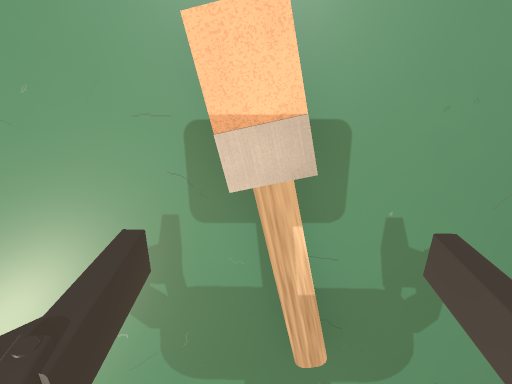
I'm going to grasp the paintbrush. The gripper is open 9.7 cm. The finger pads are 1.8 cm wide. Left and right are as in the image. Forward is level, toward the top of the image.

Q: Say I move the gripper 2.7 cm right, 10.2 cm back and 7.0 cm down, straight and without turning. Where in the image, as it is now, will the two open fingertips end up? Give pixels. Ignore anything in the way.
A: (241, 322) and (385, 324)

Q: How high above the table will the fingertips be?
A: -2.4 cm

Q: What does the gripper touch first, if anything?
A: The table
